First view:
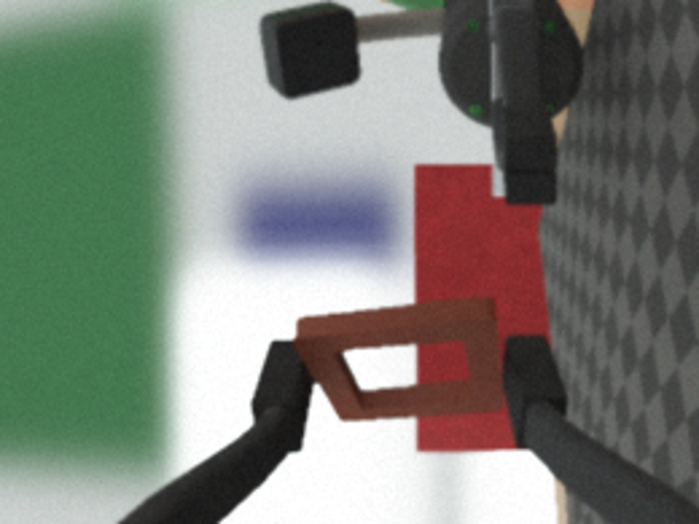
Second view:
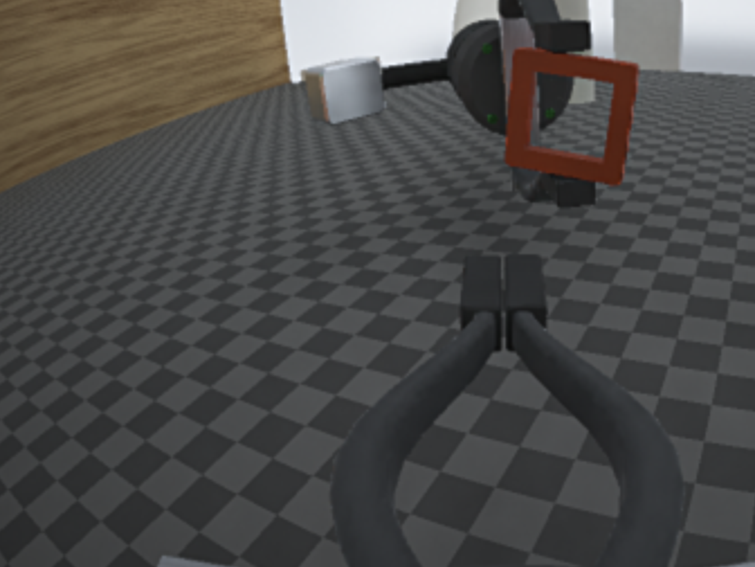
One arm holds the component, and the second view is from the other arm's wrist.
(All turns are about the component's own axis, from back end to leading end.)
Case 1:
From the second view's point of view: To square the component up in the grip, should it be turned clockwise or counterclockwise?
Counterclockwise
